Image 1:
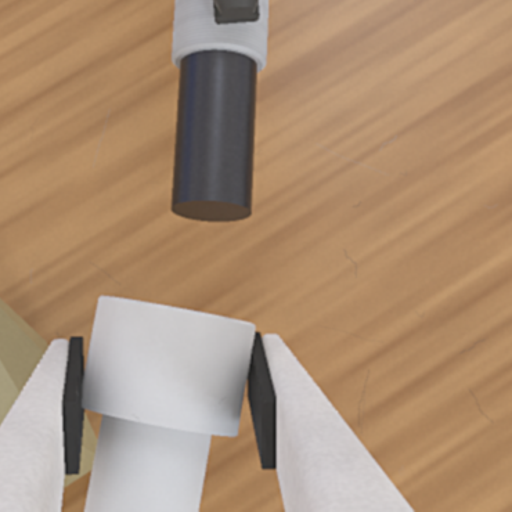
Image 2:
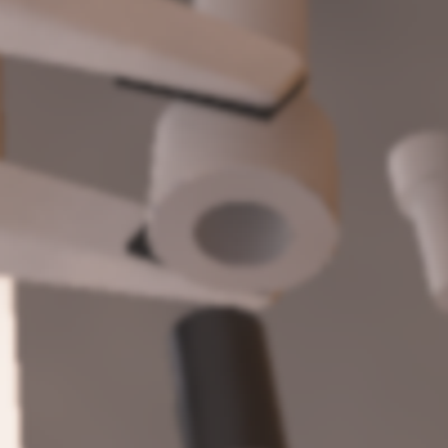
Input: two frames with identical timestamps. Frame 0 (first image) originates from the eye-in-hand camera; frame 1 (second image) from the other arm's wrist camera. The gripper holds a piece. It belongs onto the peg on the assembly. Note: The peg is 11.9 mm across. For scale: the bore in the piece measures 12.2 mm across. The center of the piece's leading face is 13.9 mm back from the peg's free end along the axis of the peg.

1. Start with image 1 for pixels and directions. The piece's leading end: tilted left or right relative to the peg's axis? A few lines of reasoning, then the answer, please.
Leading end at (177, 310)
20 mm back along its center line: (152, 448)
If it were straight, that would be at (169, 451)
The difference has a component of 17.0 px left
At about 7.03 px/mm, that's 17.0 / 7.03 = 2.4 mm
Its tail end leans asin(2.4 / 20) = 7° that way, so its leading end points right
Answer: Right

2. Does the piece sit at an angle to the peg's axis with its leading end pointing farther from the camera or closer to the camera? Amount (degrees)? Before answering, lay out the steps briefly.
If it were straight, the piece would be seen about 80° from end-on
It's seen about 88° from end-on
Its tail end leans 88 - 80 = 8° farther from the camera, so its leading end points closer to the camera
Answer: Closer, 8°

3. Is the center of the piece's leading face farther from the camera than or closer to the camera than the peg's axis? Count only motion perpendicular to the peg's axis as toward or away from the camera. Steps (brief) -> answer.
Image 1: leading end at (177, 310), peg at (211, 211)
Image 2: leading end at (242, 234), peg at (217, 341)
Let g be the gap along the axis, d the offset away from image 1's camera, and s the offset to the right in image 1
s ≈ -4.1 mm
In image 1 it looks 14.6 mm out along the axis: 0.97 g + 0.26 d = 14.6
In image 2 it looks 5.1 mm across the axis (right is positive): 0.99 d - 0.13 s = 5.1
Solving: g = 13.8 mm, d = 4.6 mm
Answer: Farther

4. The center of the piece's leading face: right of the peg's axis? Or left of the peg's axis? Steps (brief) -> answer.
Leading end at (177, 310), peg at (211, 211)
Gap along the axis ≈ 13.9 mm
Pushed straight on, it lands at (182, 218)
Its miss has a component of 28.0 px left
Scale that way ≈ 6.76 px/mm
Offset = 28.0 / 6.76 = 4.1 mm
Answer: Left

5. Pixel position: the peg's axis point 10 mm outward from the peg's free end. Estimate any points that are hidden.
(207, 278)

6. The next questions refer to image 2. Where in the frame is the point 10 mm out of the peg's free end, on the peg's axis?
(207, 283)

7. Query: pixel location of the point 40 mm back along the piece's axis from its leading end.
(250, 27)

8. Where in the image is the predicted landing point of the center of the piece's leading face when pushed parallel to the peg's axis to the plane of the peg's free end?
(257, 313)

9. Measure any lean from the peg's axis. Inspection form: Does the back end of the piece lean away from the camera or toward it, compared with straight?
The back end leans 6° toward the camera.

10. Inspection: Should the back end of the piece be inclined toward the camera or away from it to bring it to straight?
The back end should be inclined 6° away from the camera.
